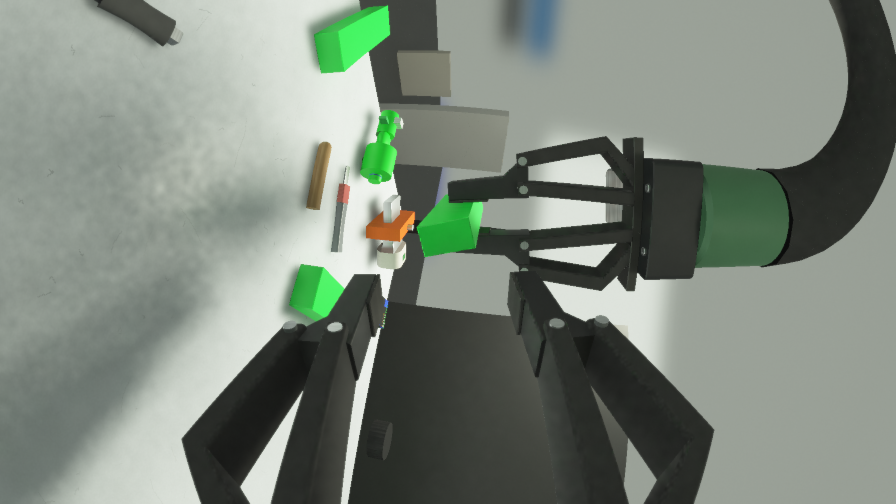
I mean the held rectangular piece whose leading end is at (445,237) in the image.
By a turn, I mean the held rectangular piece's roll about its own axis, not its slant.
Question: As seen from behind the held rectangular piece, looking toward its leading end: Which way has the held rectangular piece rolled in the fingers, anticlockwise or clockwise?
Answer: clockwise
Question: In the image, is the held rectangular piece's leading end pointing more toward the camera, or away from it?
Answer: toward
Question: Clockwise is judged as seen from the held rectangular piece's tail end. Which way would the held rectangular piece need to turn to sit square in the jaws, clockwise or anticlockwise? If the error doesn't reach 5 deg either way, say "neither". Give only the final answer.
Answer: anticlockwise
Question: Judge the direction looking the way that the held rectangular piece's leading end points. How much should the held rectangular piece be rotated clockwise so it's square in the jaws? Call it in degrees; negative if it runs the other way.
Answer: -9
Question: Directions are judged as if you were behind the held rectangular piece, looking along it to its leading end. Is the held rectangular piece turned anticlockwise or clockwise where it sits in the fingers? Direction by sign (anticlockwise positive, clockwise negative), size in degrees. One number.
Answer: -9
